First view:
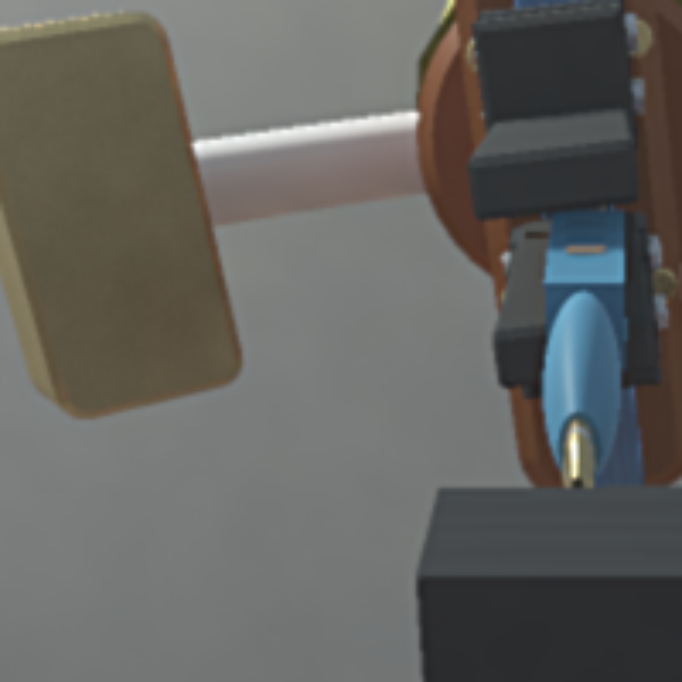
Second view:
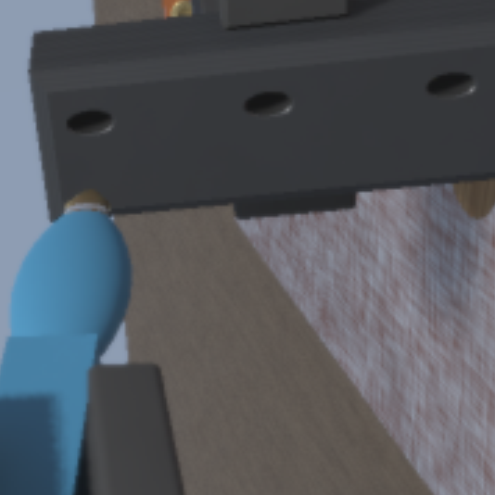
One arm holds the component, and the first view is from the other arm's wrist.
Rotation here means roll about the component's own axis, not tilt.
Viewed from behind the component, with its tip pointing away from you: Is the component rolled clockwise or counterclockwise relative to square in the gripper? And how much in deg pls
6° counterclockwise

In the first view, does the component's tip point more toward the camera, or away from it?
Toward
